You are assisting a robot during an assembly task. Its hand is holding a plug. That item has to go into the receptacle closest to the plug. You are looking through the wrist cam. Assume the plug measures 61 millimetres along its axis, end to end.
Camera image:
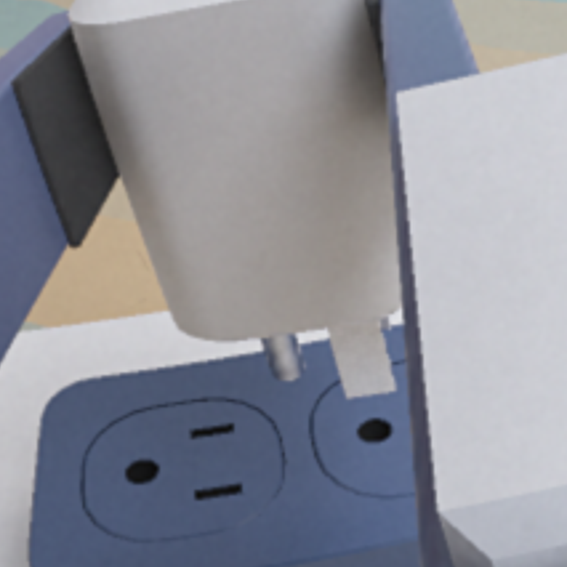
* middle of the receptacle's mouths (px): (413, 422)
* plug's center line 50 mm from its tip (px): (240, 27)
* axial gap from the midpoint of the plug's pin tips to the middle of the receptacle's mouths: 1.74 cm
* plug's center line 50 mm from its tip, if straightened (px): (277, 22)
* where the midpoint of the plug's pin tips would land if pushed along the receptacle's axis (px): (347, 450)
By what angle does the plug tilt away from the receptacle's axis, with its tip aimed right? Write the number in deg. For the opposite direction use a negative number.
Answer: 5
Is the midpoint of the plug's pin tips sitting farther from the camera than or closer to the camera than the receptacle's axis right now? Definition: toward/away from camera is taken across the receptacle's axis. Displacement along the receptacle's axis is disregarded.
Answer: closer
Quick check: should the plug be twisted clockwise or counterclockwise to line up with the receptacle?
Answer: counterclockwise
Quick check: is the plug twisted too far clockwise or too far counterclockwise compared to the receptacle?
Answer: clockwise
